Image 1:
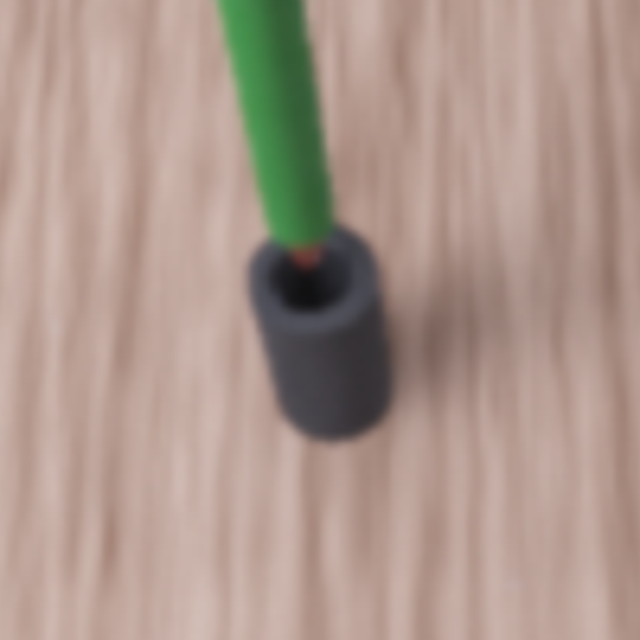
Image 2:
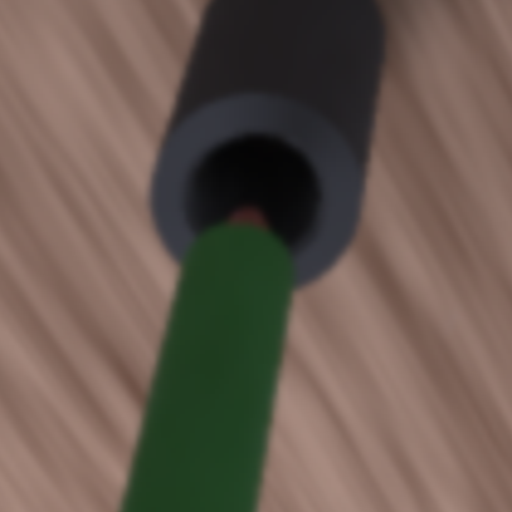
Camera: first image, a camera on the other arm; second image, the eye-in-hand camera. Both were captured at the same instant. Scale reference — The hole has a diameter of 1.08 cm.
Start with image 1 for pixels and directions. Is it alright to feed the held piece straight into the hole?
Yes. It's lined up and straight, so push it straight in.

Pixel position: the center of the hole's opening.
[312, 275]

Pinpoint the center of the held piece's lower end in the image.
[310, 269]

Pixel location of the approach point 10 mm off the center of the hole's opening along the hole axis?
[303, 231]

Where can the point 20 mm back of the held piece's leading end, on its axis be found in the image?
[293, 176]

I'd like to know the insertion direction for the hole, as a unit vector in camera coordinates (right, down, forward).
[0.03, 0.42, 0.91]

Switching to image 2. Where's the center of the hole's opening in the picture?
[254, 199]

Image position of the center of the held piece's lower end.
[251, 208]

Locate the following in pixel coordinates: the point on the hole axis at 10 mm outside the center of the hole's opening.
[241, 257]

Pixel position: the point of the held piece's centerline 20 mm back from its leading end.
[226, 330]

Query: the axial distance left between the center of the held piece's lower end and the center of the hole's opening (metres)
0.0015

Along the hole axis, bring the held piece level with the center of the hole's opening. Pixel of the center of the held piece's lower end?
[253, 200]

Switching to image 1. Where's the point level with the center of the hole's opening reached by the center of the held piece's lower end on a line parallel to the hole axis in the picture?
[311, 275]
